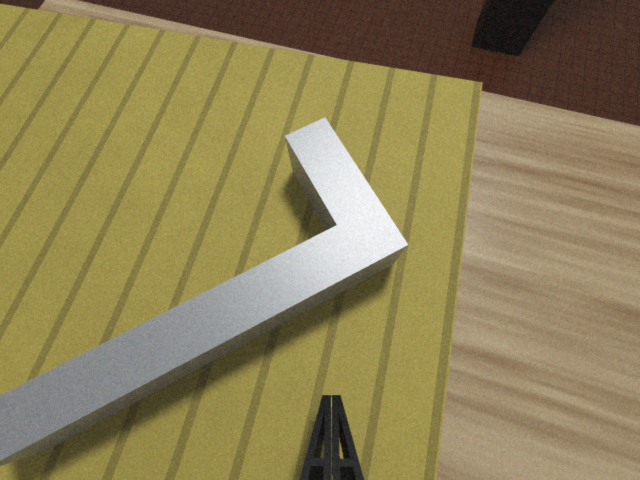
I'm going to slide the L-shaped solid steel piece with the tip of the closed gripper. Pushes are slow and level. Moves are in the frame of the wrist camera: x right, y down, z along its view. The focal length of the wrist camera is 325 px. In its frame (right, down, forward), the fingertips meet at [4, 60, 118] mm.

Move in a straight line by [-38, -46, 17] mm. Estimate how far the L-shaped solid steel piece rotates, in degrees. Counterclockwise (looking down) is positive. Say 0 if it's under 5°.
12

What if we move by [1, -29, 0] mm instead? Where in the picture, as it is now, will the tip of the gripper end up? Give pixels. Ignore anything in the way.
[334, 325]

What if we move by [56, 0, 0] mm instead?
[487, 405]

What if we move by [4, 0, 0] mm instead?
[343, 405]
